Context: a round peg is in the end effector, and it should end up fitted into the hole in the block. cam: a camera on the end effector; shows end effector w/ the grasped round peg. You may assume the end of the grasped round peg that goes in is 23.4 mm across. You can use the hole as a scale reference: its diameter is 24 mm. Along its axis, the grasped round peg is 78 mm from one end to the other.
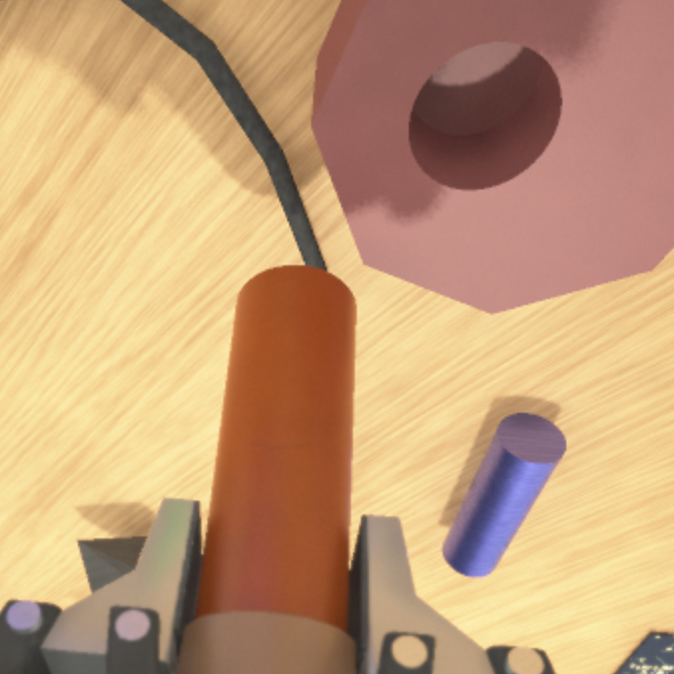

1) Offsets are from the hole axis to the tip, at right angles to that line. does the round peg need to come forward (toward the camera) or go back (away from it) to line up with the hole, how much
forward, 28.1 mm

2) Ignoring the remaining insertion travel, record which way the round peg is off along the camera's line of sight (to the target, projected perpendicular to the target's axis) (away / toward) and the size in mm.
Away, 28.1 mm

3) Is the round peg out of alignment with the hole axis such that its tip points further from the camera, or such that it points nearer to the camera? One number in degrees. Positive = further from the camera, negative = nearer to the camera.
-8.4

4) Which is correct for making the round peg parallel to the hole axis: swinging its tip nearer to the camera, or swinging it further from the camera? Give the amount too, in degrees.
8.4° further

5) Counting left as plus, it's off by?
33.4 mm

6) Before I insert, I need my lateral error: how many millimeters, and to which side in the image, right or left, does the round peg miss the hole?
33.4 mm, left

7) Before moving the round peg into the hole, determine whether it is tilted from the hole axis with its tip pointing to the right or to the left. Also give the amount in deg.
1.3° right

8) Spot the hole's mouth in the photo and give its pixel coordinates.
[483, 121]

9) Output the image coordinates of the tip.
[295, 310]

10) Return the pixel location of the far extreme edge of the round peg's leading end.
[302, 350]

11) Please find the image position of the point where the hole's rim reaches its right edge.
[561, 112]

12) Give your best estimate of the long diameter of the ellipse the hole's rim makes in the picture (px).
165

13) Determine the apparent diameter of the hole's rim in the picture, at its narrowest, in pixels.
134

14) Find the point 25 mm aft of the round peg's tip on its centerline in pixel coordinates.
[287, 415]

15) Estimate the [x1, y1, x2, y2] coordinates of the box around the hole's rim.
[408, 42, 561, 189]

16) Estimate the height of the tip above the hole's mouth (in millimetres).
9.0

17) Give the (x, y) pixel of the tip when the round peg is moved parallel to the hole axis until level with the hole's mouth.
[298, 282]
